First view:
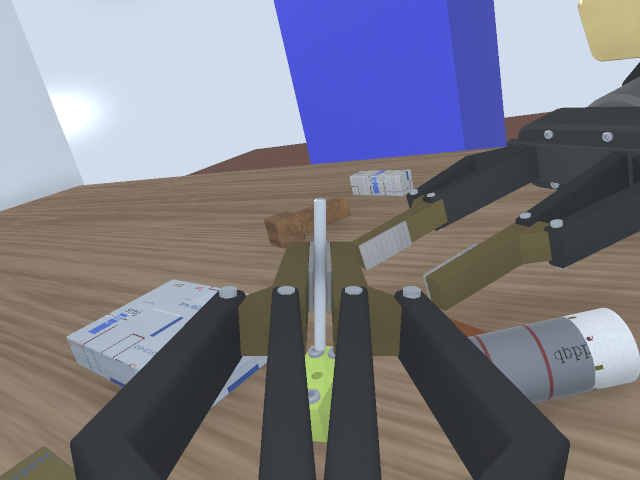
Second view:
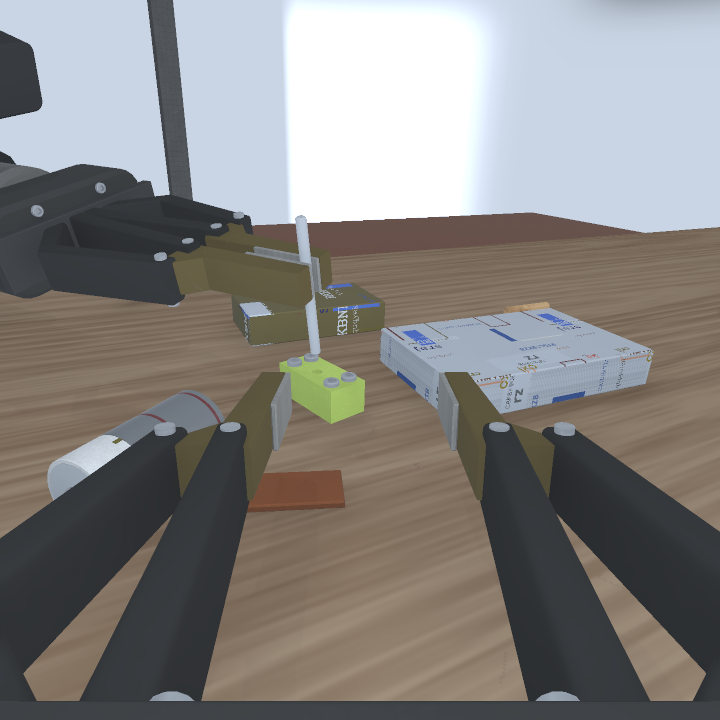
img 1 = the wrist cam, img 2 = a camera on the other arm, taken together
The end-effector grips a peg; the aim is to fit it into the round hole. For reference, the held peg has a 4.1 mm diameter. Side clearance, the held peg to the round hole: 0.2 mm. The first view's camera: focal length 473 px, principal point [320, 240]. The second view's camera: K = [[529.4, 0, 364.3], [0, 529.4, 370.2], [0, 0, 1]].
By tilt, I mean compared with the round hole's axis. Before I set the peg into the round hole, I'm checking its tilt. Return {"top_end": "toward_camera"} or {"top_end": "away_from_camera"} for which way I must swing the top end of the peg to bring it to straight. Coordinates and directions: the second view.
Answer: {"top_end": "away_from_camera"}

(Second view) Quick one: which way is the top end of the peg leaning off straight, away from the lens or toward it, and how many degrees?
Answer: Toward the lens, 12°

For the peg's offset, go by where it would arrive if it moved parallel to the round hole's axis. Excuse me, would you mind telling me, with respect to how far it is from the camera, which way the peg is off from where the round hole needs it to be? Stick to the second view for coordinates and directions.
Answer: Too near the camera

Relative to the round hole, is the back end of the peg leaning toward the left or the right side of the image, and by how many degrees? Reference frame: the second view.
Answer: Toward the left side, 5 degrees

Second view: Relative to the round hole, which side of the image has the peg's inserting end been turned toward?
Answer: Right
